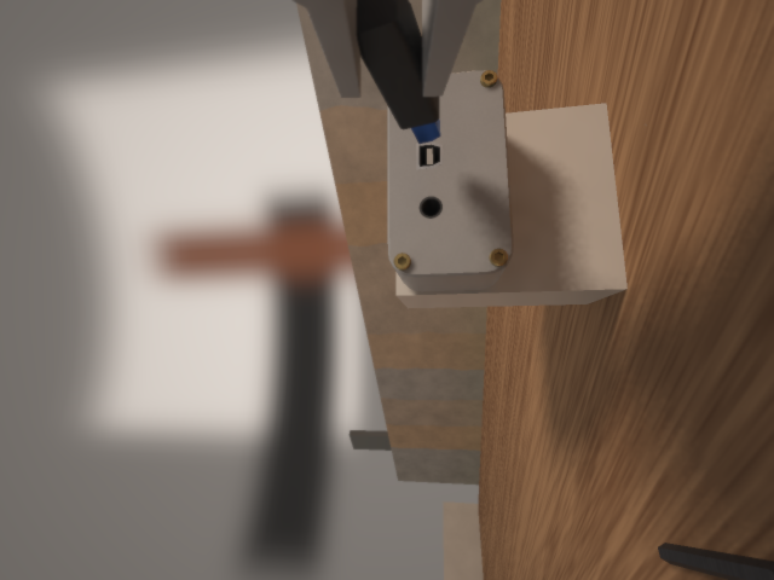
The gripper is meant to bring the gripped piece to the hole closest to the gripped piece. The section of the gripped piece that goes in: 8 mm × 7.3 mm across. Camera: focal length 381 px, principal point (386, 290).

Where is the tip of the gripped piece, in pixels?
(429, 131)
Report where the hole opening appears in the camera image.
(429, 155)
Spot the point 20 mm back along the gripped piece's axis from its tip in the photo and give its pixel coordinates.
(411, 90)
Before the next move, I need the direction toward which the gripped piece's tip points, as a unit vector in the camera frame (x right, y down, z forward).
[0.36, 0.21, 0.91]
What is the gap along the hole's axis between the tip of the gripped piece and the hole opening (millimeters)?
16
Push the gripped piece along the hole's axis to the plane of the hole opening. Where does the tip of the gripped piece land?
(432, 156)
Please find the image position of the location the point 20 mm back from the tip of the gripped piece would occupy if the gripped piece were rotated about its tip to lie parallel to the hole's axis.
(425, 90)
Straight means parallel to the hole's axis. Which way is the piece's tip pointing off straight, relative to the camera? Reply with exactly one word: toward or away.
toward
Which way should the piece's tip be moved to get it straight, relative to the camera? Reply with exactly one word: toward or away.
away
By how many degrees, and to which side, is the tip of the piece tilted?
11° to the right
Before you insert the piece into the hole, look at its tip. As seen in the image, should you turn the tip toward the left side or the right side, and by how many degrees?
The left side, 11 degrees
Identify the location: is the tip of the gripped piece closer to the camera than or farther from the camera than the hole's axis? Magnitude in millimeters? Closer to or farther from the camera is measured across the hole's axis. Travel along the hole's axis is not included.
1 mm closer
